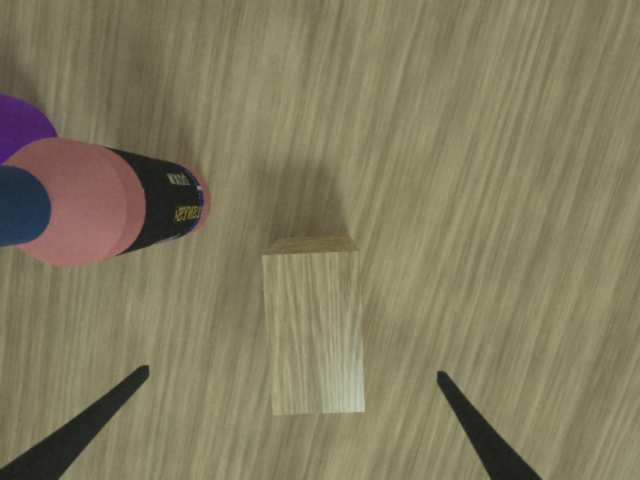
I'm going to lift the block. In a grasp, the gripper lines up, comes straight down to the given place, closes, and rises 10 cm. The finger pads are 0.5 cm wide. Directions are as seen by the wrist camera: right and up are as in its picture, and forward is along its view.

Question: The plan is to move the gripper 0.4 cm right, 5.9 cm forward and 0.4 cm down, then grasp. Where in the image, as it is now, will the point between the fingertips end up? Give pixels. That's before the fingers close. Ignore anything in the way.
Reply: (309, 336)

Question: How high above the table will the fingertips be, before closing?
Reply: 8.0 cm

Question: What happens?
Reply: The fingers miss it, and close on air.

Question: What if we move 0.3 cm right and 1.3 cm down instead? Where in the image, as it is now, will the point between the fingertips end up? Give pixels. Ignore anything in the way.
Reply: (301, 410)

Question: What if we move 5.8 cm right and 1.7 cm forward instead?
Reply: (440, 356)
